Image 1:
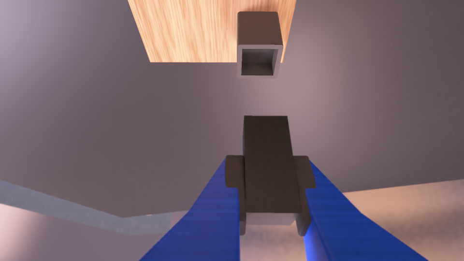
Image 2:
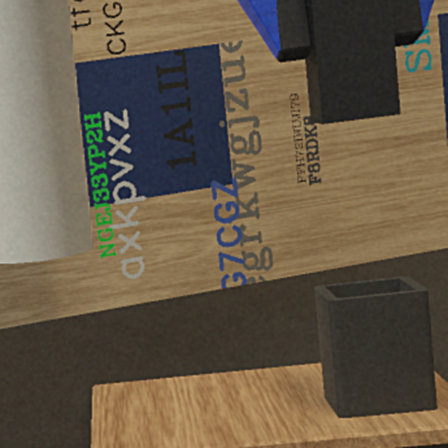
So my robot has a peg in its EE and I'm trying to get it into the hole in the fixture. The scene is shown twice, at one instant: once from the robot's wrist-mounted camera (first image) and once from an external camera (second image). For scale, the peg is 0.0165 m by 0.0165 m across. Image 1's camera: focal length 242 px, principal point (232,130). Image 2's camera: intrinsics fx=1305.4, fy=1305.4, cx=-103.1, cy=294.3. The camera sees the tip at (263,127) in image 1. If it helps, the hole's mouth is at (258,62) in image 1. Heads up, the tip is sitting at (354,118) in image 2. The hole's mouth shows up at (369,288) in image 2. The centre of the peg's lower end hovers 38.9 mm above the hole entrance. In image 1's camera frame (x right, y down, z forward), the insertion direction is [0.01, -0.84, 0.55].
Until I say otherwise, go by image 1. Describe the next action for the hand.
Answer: It's lined up and straight, so push it straight in.
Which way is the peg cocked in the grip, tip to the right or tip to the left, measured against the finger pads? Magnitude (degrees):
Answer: 0°
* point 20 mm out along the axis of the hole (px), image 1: (260,93)
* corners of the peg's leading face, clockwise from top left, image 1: (244,115), (287,115), (280,138), (242,138)
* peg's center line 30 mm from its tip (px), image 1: (268,200)
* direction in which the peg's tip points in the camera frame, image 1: [0.01, -0.84, 0.55]
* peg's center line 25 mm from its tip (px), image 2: (344,5)
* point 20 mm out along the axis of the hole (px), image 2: (361,201)
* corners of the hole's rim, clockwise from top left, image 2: (324,286), (399,278), (416,289), (337,298)
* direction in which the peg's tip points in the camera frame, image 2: [0.14, 0.98, 0.14]
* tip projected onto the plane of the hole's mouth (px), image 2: (368,288)
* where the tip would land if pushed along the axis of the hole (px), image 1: (258,62)
